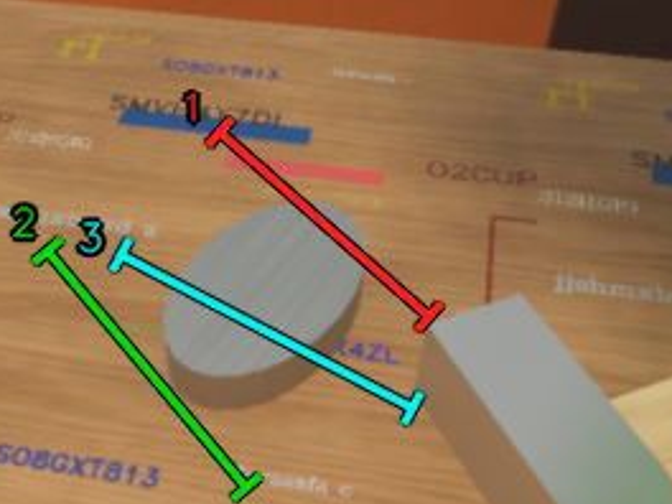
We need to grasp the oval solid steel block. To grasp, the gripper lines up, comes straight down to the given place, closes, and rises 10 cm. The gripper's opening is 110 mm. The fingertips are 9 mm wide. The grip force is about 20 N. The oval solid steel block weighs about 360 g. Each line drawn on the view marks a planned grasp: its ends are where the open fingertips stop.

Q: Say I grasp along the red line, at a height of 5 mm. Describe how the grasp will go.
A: A finger catches its edge, and pushes it aside.
